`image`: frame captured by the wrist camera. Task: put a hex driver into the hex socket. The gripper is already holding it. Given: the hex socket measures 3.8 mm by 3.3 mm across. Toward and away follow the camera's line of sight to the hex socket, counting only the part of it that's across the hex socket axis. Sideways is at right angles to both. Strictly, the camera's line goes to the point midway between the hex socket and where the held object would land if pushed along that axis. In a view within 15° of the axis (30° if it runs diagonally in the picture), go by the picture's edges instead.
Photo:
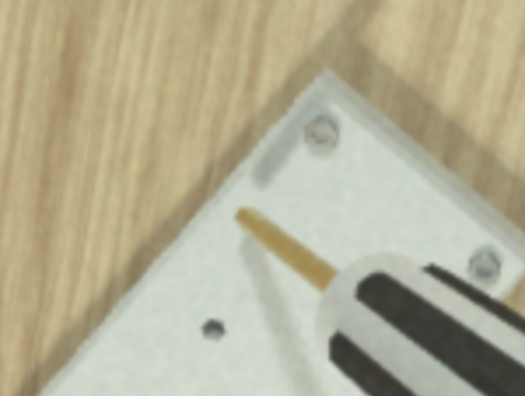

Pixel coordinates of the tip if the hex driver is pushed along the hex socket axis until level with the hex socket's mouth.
(251, 207)
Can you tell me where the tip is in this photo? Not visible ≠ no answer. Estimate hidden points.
(245, 217)
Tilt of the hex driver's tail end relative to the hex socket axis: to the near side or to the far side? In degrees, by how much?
Near side, 18°
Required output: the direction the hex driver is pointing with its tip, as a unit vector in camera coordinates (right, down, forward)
[-0.45, -0.14, 0.88]
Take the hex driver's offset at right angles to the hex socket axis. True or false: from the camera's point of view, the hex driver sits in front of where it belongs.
True
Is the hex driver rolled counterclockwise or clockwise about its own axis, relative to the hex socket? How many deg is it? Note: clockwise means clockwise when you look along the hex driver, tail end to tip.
Hard to tell from this view: probably between 21° clockwise and 17° counterclockwise. A closer look or another angle would help.
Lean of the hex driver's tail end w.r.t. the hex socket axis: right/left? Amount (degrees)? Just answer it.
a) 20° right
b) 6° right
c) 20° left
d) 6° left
a
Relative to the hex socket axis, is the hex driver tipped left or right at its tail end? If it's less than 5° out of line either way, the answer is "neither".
Right
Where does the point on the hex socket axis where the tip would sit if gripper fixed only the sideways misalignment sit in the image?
(206, 342)
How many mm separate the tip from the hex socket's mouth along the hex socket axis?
5 mm
